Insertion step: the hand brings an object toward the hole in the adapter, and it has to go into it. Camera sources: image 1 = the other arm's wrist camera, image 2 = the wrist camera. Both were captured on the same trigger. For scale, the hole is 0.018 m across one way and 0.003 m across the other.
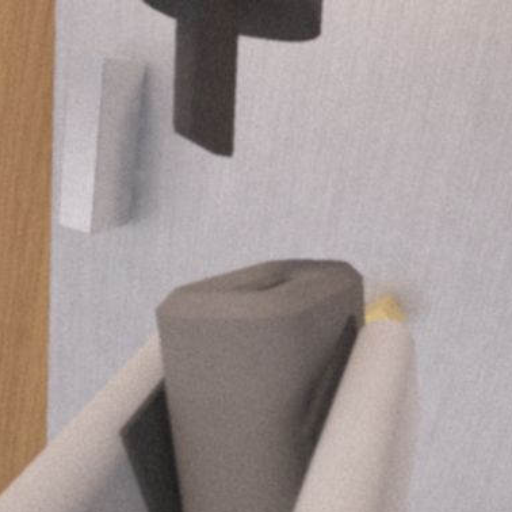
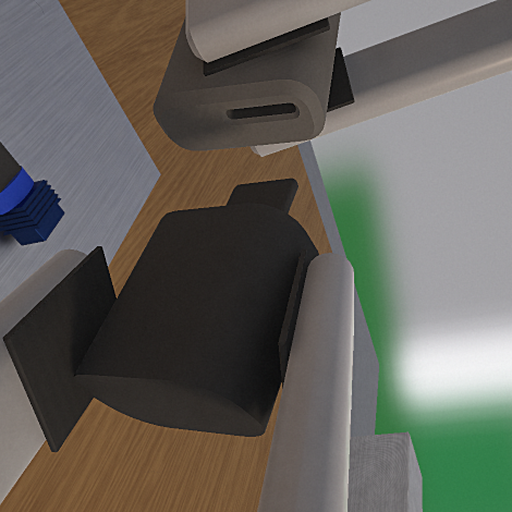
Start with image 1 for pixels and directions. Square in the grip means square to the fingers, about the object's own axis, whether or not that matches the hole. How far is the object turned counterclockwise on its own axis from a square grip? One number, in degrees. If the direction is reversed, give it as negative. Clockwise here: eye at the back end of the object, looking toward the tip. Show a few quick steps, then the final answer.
Across its tip, its midline runs from x=195, y=144 to x=216, y=147
Square in the fingers, that would run from x=197, y=145 to x=214, y=146
So it's rolled about 20° counterclockwise
So: 20
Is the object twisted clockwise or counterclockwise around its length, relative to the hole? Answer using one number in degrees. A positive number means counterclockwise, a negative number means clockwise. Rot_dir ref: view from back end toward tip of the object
10
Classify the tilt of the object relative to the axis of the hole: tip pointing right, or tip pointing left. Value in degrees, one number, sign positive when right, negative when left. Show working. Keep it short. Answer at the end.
Tip at x=206, y=146
10 mm back along its center line: x=208, y=62
If it were straight, that would be at x=196, y=59
The difference has a component of 11.9 px right
At about 8.75 px/mm, that's 11.9 / 8.75 = 1.4 mm
Its back end leans asin(1.4 / 10) = 8° that way, so its tip points left
So: -8
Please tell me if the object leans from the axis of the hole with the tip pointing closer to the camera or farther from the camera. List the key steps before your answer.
Tip at x=206, y=146
10 mm back along its center line: x=208, y=62
If it were straight, that would be at x=196, y=59
The difference has a component of 1.3 px farther from the camera
At about 1.37 px/mm, that's 1.3 / 1.37 = 0.9 mm
Its back end leans asin(0.9 / 10) = 5° that way, so its tip points closer to the camera
So: Closer
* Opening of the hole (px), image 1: x=272, y=280
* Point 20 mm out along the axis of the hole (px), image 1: x=259, y=124
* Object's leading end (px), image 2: x=266, y=185
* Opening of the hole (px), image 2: x=260, y=114
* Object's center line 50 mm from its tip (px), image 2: x=185, y=369
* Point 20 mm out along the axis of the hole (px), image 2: x=246, y=176
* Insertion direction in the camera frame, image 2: [0.08, -0.89, 0.46]
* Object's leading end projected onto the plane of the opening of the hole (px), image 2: x=277, y=133
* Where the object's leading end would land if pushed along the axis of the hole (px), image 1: x=220, y=281
